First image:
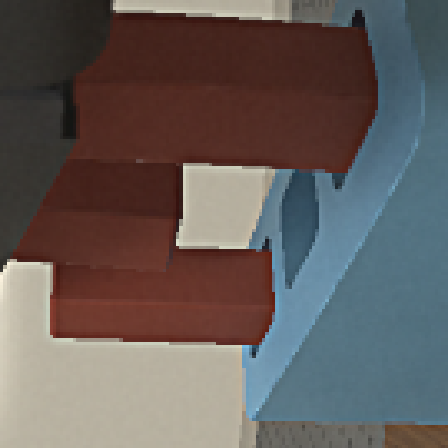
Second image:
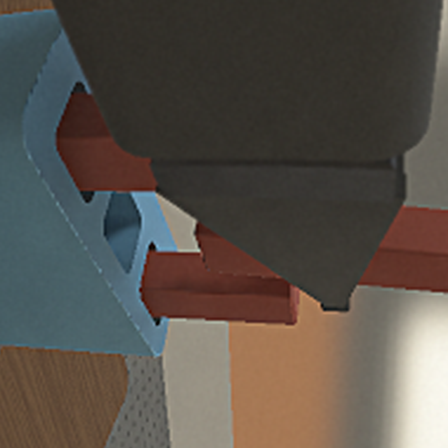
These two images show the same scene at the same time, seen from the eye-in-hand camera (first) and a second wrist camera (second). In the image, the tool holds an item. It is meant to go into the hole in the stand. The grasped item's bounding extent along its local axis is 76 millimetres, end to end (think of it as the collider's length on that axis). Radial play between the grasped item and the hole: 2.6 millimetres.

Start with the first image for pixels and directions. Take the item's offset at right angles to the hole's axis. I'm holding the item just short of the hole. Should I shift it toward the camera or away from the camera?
I should shift it toward the camera.
